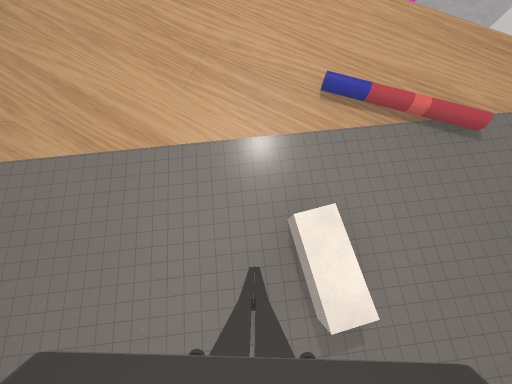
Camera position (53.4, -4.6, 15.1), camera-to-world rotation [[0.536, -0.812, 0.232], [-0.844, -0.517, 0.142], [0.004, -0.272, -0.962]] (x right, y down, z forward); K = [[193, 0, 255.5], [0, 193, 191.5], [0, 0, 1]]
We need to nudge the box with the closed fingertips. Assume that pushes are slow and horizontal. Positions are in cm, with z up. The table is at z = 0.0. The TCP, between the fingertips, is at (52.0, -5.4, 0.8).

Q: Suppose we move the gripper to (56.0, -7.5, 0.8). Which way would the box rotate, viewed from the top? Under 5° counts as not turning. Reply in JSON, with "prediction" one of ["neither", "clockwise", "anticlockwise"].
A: {"prediction": "clockwise"}

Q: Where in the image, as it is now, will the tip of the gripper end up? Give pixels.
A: (308, 237)

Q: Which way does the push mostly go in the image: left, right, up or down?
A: right

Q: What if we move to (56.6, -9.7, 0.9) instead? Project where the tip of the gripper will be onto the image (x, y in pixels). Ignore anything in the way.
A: (340, 247)
